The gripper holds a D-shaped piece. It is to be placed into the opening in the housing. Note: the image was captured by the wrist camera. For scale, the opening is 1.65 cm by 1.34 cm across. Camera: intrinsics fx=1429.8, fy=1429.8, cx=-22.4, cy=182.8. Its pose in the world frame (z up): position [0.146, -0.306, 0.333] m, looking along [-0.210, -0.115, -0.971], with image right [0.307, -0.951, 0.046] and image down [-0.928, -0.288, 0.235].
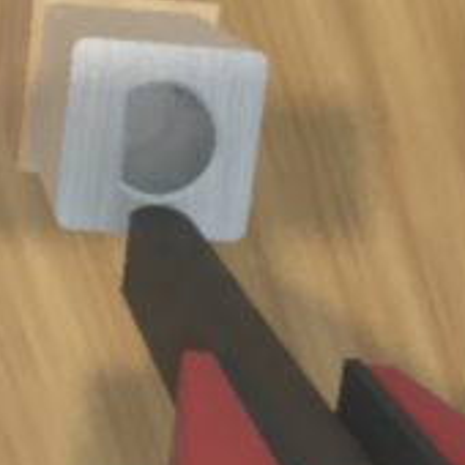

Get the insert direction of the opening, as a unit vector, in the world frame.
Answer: [0.00, 0.00, -1.00]
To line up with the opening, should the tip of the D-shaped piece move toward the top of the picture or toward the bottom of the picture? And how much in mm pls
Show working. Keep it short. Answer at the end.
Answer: Tip at (153, 253), opening at (161, 141)
Gap along the axis ≈ 8.4 mm
Pushed straight in, it lands at (144, 237)
Its miss has a component of 95.6 px toward the bottom of the picture
Scale that way ≈ 6.61 px/mm
Offset = 95.6 / 6.61 = 14.5 mm
=> Up, 14.5 mm
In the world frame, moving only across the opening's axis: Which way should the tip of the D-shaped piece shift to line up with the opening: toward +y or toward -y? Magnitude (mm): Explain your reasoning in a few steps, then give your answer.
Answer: Move to the right ≈ 2.1 mm, along [0.31, -0.95, 0.00]
Move toward the bottom of the picture ≈ -14.5 mm, along [-0.95, -0.31, 0.00]
y: 2.1 × -0.95 + -14.5 × -0.31 = 2.5 mm
=> +y, 2.5 mm
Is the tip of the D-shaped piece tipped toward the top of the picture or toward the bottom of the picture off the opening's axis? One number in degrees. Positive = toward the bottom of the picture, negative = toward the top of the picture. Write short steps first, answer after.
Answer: Tip at (153, 253)
30 mm back along its center line: (194, 322)
If it were straight, that would be at (194, 322)
The difference has a component of 0.0 px toward the top of the picture
At about 7.78 px/mm, that's 0.0 / 7.78 = 0.0 mm
Its tail end leans asin(0.0 / 30) = 0° that way
=> 0
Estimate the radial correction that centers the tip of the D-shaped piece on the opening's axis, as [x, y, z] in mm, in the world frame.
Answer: [14.4, 2.4, 0.0]
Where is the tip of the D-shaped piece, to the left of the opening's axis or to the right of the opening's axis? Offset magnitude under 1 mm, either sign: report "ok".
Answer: Left
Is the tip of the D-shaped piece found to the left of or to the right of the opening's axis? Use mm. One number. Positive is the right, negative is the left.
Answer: -2.1
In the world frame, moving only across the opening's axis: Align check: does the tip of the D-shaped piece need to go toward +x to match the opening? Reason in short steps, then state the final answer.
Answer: Move to the right ≈ 2.1 mm, along [0.31, -0.95, 0.00]
Move toward the bottom of the picture ≈ -14.5 mm, along [-0.95, -0.31, 0.00]
x: 2.1 × 0.31 + -14.5 × -0.95 = 14.4 mm
=> Yes
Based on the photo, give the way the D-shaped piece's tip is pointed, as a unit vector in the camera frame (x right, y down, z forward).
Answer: [-0.05, -0.24, 0.97]
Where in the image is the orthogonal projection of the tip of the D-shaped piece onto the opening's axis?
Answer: (171, 153)
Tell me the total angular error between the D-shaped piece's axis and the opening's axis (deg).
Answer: 0 degrees
